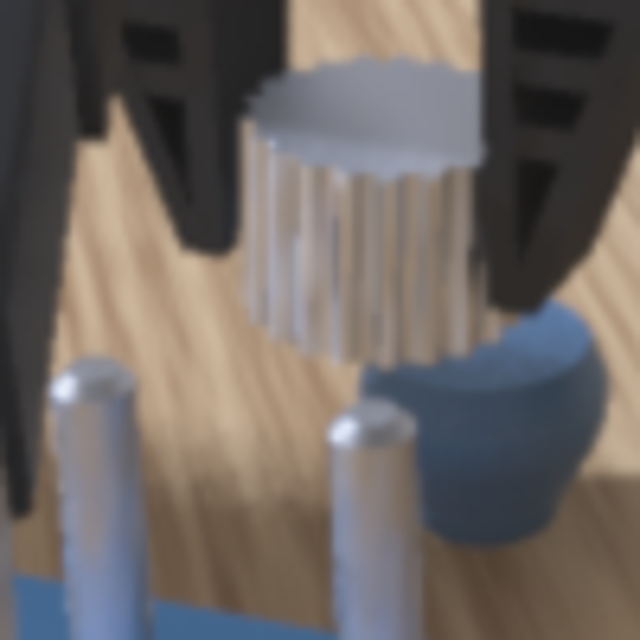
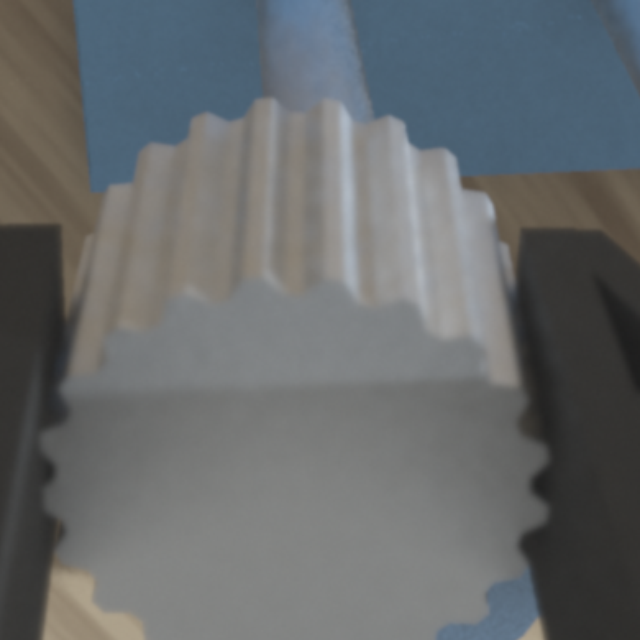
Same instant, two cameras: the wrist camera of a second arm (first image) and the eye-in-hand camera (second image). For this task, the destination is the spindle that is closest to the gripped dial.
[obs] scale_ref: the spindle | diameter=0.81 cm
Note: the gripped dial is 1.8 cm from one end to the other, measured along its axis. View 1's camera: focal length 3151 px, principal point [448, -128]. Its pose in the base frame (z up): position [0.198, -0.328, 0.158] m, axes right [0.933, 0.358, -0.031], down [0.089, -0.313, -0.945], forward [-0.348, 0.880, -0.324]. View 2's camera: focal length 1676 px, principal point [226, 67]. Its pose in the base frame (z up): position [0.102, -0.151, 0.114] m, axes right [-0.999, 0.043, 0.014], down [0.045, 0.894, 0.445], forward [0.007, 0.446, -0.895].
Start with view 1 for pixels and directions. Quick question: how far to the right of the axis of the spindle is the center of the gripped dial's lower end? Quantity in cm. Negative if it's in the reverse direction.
+0.15
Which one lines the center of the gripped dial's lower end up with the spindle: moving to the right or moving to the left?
Left
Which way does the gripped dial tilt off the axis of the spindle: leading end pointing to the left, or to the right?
Left
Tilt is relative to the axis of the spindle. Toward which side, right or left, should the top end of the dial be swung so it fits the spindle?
left
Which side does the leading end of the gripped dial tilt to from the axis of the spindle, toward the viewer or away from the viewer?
Away
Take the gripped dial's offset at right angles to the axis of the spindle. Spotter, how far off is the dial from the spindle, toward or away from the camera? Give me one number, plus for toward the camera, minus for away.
+4.1 mm
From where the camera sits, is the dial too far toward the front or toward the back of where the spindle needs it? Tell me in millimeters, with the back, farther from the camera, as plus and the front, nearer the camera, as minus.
-4.1 mm
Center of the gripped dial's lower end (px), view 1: [383, 297]
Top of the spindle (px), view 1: [371, 412]
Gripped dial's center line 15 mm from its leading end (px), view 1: [386, 144]
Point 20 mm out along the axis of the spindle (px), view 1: [362, 213]
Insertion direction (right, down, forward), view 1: [0.03, 0.95, 0.32]
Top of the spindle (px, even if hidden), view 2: [331, 210]
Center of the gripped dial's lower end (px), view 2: [294, 288]
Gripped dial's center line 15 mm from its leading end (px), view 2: [291, 453]
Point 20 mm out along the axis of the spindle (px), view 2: [355, 396]
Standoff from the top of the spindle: 1.36 cm
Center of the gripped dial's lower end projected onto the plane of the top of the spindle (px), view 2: [284, 171]
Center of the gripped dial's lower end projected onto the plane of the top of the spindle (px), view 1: [389, 433]
